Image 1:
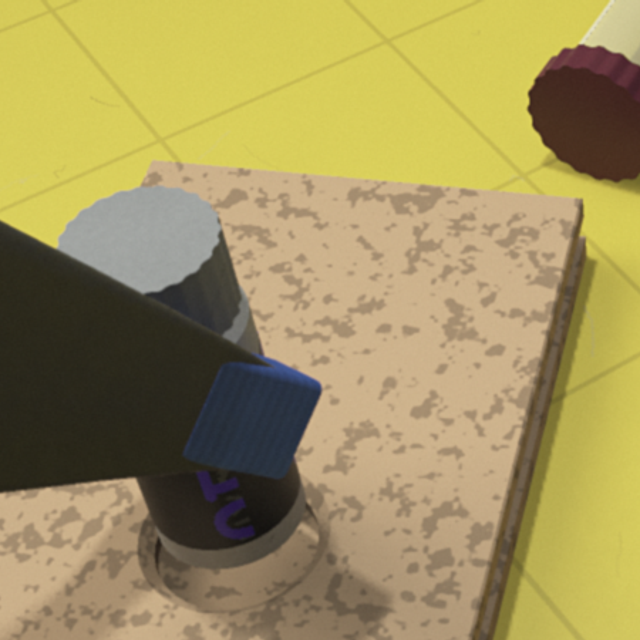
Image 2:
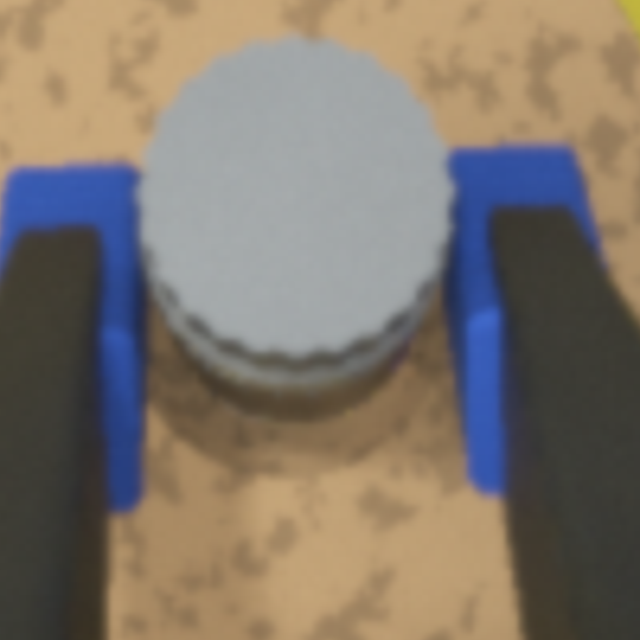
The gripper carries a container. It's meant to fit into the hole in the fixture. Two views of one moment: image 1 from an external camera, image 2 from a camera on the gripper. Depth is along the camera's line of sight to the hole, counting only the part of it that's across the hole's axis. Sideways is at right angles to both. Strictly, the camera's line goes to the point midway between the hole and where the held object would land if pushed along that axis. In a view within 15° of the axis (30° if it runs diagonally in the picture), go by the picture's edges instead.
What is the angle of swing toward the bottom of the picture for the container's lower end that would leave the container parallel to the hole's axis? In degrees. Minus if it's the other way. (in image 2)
0
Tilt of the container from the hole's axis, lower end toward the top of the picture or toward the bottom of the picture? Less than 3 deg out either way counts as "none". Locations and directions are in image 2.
none
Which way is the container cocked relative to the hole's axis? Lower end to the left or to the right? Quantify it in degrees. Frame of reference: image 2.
right, 2 deg
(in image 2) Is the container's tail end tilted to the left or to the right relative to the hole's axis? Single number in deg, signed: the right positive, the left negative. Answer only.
-2
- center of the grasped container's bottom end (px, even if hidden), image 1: (234, 519)
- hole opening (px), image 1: (234, 534)
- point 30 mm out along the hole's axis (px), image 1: (191, 398)
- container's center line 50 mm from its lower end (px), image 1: (146, 264)
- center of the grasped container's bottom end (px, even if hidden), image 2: (293, 293)
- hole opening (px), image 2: (286, 304)
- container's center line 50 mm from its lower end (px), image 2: (295, 202)
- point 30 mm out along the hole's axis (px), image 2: (302, 258)
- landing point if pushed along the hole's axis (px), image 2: (291, 297)
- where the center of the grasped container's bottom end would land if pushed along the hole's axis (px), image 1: (239, 533)
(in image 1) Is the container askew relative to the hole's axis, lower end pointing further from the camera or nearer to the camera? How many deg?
nearer, 2 deg
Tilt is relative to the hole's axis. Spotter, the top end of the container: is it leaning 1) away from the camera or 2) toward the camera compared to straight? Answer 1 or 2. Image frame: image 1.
1
